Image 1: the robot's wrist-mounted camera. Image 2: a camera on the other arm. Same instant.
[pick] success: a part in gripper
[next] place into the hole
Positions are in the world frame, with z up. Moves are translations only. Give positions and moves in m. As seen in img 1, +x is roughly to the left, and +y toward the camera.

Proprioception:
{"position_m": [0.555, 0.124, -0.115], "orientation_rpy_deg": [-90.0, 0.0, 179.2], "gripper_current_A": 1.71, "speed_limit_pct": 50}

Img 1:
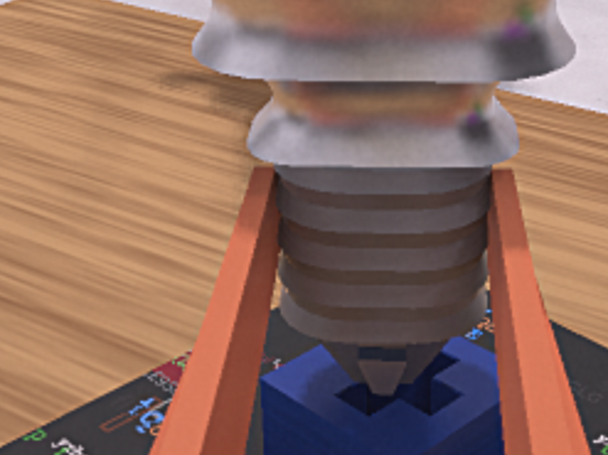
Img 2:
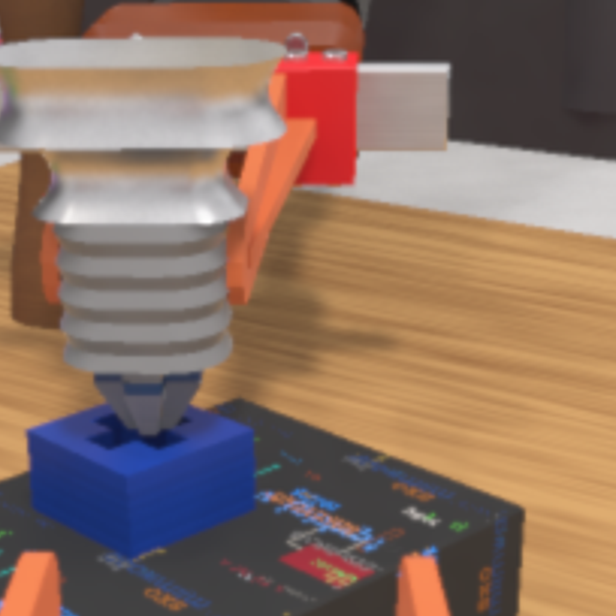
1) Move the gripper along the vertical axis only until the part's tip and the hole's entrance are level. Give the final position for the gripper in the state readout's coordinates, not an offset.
[0.555, 0.124, -0.115]
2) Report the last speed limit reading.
50%
